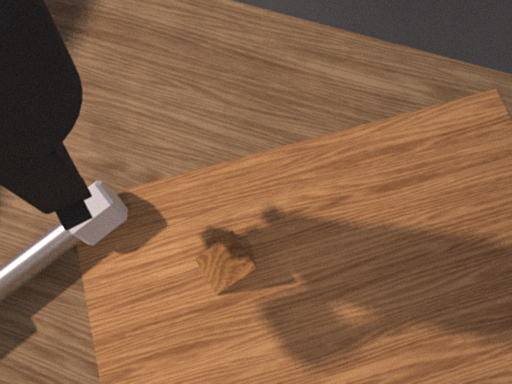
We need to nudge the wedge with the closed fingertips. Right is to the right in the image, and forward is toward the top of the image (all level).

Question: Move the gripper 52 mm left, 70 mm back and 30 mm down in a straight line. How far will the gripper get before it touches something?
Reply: All the way
